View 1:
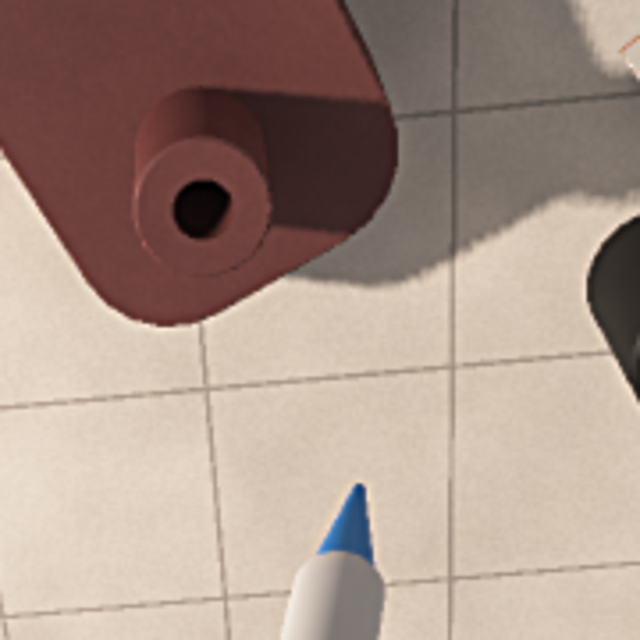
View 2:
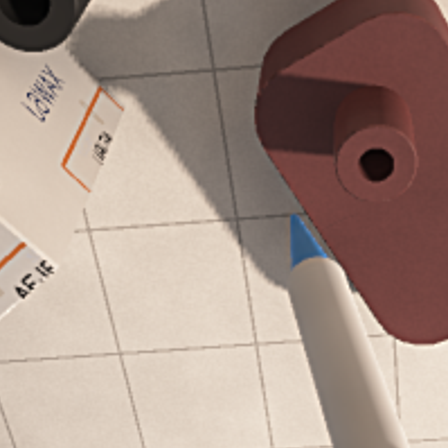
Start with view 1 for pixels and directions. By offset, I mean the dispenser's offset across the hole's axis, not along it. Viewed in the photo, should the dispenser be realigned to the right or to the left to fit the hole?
Left

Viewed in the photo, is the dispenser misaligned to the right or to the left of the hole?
Right

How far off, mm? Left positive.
-12.2 mm

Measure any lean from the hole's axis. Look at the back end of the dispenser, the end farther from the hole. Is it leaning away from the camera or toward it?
Toward it

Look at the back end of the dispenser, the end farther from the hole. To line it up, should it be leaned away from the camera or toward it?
Away

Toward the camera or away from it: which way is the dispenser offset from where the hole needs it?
Away

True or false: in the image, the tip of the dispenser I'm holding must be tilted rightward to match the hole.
False
